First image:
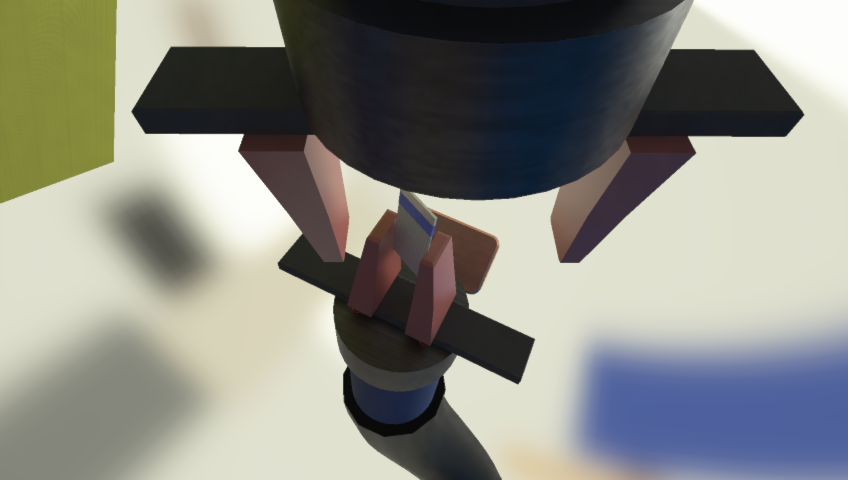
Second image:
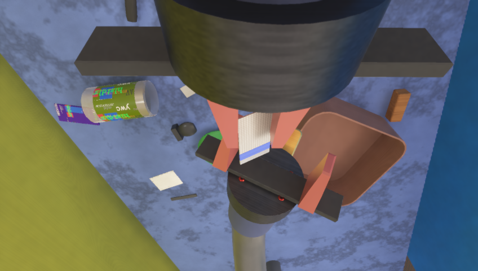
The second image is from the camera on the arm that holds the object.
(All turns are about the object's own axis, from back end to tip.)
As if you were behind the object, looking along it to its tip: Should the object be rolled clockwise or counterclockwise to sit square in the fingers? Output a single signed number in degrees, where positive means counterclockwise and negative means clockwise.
-26

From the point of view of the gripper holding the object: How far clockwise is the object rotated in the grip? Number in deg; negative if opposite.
-26

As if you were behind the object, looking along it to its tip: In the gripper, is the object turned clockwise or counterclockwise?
counterclockwise
